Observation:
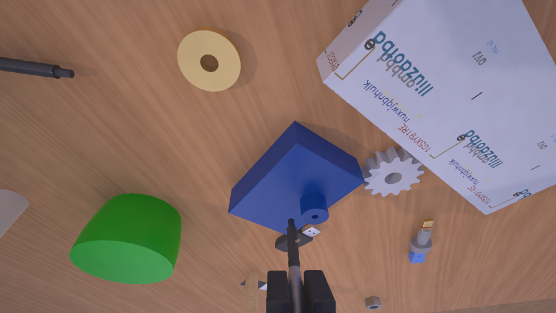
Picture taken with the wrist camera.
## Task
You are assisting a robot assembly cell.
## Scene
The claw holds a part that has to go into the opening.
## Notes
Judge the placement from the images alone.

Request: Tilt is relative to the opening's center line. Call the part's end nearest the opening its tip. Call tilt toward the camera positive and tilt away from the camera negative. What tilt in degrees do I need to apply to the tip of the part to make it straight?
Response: +3°

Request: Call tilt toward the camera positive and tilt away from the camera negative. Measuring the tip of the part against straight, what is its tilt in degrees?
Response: -3°

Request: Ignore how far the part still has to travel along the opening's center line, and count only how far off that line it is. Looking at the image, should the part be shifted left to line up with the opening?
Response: No

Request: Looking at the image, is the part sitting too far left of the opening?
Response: Yes

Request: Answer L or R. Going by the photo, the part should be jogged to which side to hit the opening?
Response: R
